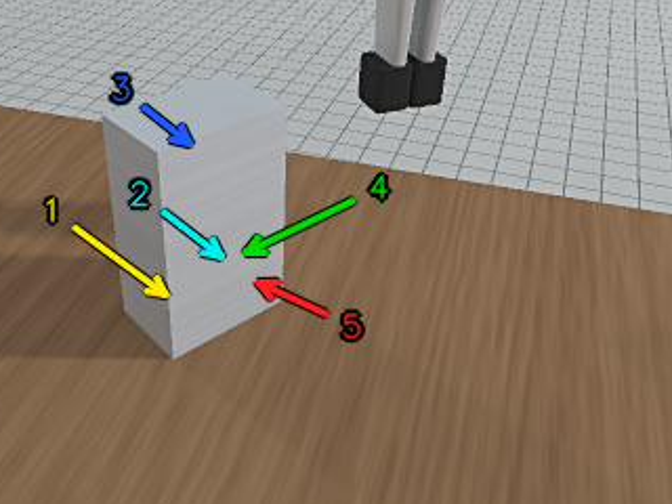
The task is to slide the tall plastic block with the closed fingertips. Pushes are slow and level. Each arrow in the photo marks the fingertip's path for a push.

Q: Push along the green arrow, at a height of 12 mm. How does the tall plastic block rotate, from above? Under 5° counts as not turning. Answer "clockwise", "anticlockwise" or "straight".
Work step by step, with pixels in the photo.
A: The push goes from [352, 201] to [246, 252].
In the photo, it goes mostly left.
The center of mass is at [199, 215]. Projected to the push's height, it's at [202, 273].
The push's line passes through the center of mass.
Pushing left, through the center of mass, slides it with almost no turn.
Answer: straight
